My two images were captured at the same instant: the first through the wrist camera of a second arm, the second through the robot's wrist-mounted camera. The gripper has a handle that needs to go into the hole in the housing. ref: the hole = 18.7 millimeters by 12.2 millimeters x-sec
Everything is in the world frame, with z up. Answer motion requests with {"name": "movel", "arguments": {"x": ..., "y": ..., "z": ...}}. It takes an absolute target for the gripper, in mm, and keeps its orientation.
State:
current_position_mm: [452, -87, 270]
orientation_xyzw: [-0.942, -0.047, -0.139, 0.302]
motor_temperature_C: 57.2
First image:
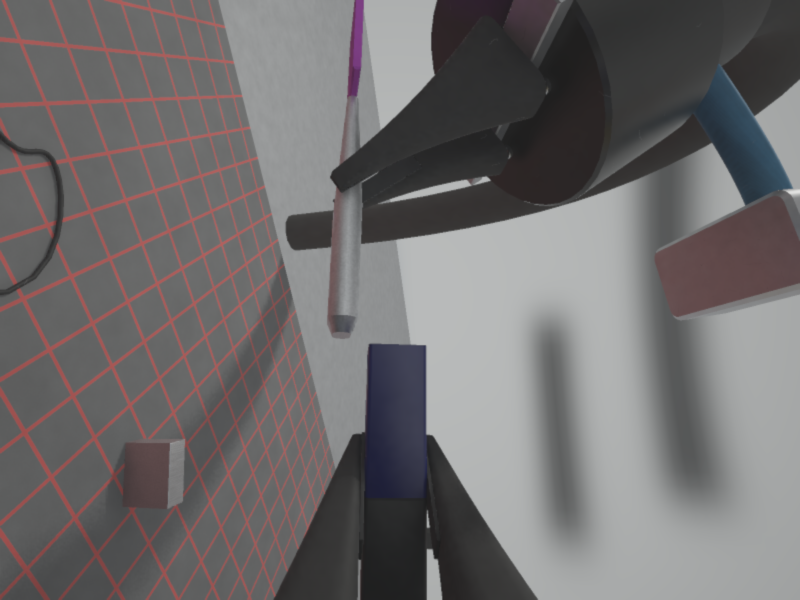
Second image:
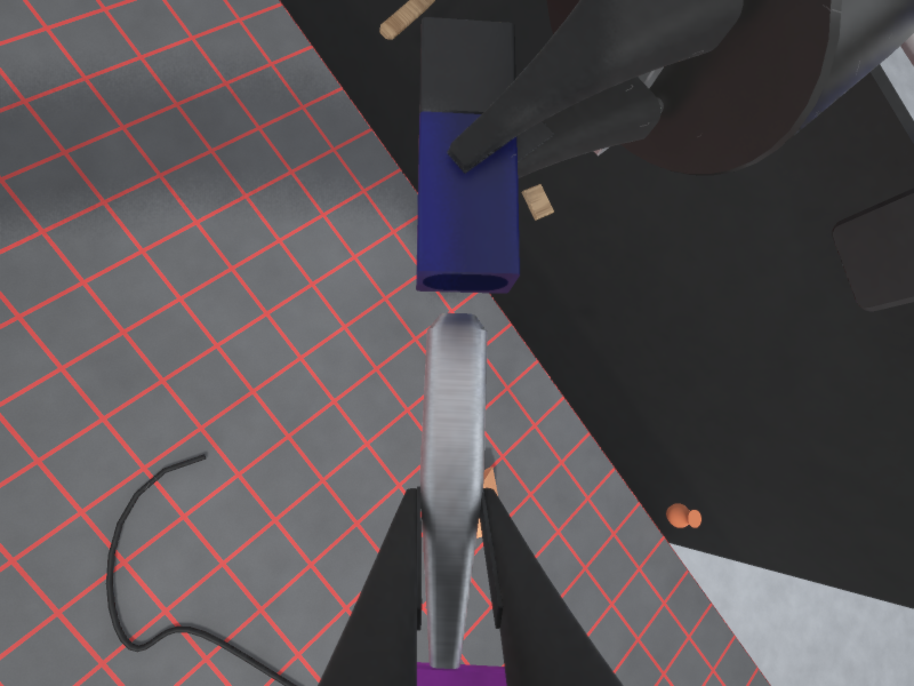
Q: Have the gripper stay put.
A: {"name": "movel", "arguments": {"x": 452, "y": -87, "z": 270}}
